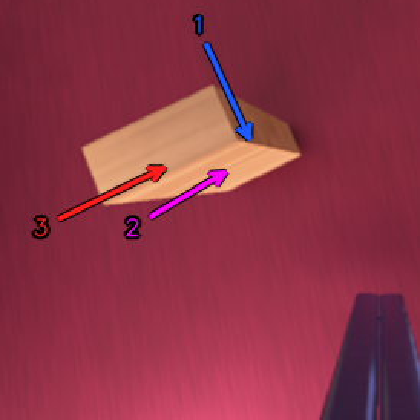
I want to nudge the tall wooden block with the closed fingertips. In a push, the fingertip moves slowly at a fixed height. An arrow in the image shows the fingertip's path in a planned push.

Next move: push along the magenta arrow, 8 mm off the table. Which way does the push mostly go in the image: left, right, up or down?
right

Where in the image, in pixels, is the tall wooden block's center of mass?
(222, 152)

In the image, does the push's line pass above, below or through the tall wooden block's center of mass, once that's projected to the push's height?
Through it

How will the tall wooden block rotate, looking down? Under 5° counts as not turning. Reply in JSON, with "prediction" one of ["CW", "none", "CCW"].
{"prediction": "none"}
